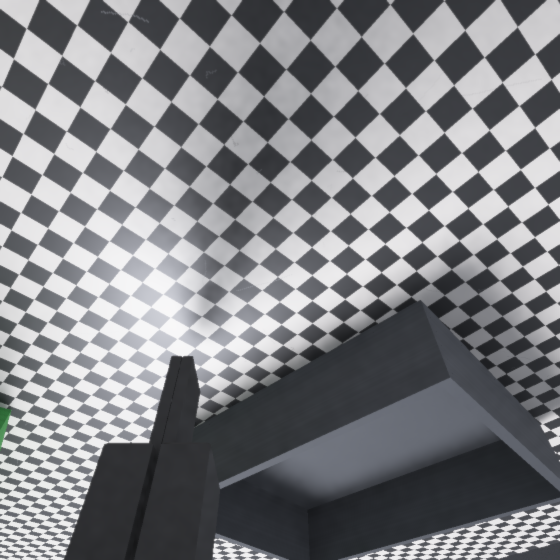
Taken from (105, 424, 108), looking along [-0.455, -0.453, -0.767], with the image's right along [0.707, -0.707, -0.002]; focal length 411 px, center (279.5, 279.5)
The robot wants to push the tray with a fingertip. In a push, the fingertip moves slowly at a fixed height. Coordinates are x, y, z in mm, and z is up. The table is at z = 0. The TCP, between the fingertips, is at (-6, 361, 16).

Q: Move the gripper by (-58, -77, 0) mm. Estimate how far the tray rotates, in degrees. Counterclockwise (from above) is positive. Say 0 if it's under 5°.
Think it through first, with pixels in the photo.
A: The push goes from (186, 373) to (239, 488).
In the photo, it goes mostly down.
The center of mass is at (350, 454). Projected to the push's height, it's at (351, 464).
The push's line passes left of the center of mass.
Pushing down, left of the center of mass, turns it counterclockwise.
Answer: 28
